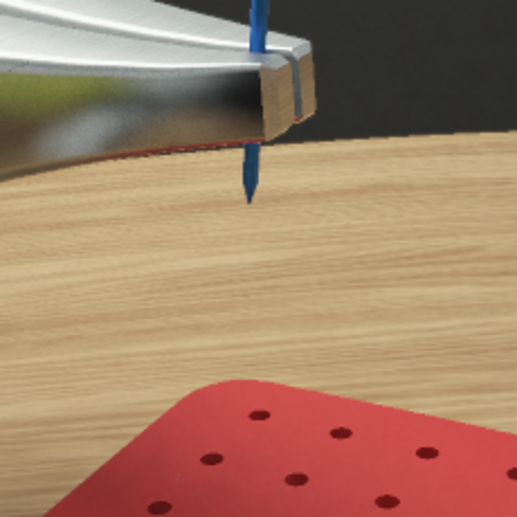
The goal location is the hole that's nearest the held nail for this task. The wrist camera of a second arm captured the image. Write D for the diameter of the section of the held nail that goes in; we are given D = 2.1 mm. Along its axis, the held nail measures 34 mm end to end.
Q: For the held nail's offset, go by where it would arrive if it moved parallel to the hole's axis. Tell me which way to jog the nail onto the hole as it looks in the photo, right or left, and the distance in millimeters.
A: Right, 4 millimeters
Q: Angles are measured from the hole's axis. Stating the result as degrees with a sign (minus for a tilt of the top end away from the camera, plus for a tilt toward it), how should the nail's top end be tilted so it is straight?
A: -3°
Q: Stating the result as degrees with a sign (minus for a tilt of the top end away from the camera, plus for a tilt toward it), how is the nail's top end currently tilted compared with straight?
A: +3°
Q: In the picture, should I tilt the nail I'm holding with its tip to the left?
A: No
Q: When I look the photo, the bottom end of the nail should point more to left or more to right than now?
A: right
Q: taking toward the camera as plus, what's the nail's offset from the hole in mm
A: -2 mm
